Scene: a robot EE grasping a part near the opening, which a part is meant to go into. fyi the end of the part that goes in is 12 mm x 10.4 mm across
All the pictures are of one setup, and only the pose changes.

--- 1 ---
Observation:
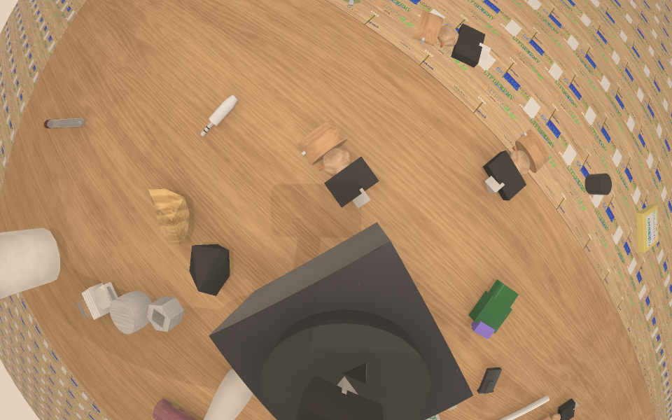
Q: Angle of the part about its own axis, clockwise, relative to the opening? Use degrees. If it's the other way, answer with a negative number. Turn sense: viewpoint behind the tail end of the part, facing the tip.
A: -29

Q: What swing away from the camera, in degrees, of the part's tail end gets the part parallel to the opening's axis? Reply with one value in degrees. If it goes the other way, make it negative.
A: 0

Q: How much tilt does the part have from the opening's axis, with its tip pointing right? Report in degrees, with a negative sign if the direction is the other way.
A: 0

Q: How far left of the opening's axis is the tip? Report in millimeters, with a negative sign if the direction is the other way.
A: +6.0
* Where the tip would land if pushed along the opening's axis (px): [345, 373]
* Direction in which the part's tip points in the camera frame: [0.07, -0.06, 1.00]

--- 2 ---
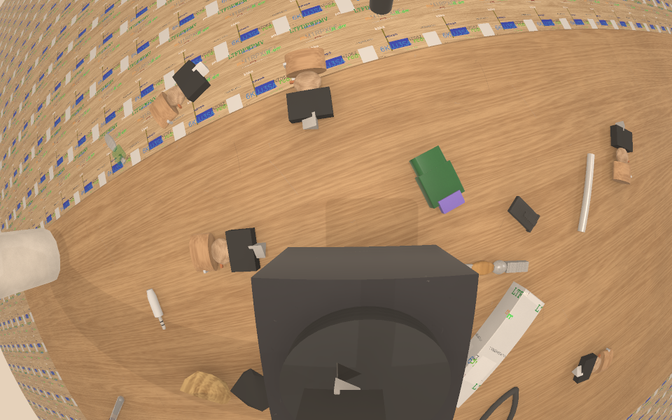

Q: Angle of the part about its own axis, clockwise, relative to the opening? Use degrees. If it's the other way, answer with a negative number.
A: 0

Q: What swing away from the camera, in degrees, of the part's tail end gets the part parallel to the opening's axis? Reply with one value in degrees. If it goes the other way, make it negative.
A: 0

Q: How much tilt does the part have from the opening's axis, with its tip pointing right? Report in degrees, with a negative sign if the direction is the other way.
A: 0

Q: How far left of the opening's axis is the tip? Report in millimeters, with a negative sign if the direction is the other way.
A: 0.0
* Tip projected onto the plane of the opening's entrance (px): [345, 373]
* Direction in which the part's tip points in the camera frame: [0.07, -0.06, 1.00]
